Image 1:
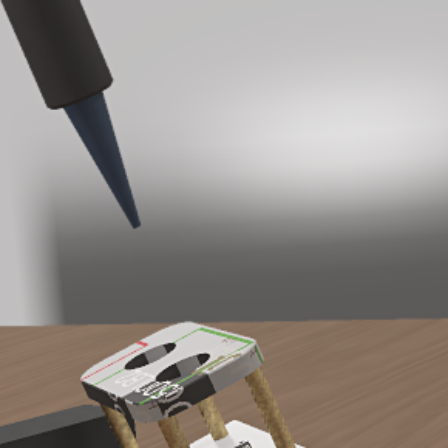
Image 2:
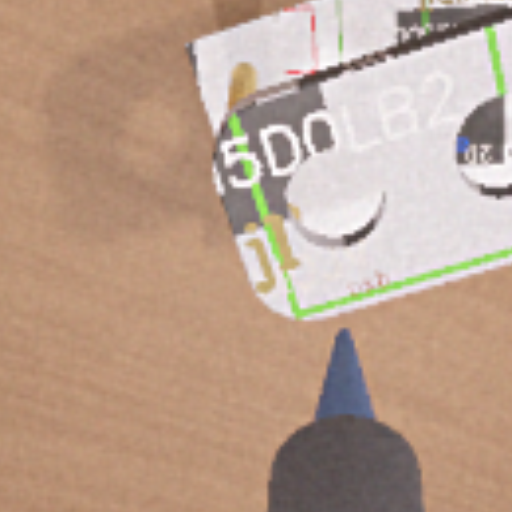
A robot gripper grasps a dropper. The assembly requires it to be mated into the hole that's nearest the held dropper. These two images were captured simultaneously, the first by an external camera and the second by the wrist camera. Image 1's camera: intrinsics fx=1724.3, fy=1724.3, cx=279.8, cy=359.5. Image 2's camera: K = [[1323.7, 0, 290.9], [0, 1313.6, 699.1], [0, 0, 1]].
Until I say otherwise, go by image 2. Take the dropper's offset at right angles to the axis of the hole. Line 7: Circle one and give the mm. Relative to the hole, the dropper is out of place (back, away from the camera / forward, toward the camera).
Back, away from the camera, 4.6 mm
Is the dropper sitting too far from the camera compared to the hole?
Yes
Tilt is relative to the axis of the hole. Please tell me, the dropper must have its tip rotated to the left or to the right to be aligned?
To the left.
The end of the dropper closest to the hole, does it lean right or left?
It leans right.
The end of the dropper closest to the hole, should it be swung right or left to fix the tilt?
It should be swung left.
